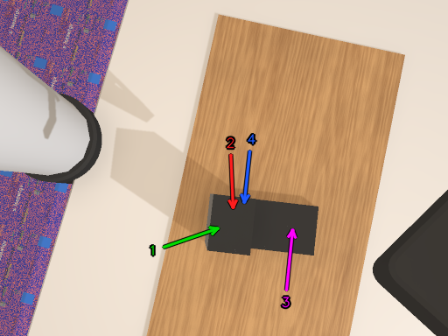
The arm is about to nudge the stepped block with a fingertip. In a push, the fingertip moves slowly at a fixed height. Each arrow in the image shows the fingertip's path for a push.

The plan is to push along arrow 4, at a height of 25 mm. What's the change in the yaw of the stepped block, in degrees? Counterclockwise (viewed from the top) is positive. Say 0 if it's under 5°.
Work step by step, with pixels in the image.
The push goes from (249, 151) to (244, 202).
In the image, it goes mostly down.
The center of mass is at (241, 223).
The push's line passes through the center of mass.
Pushing down, through the center of mass, slides it with almost no turn.
Answer: 0
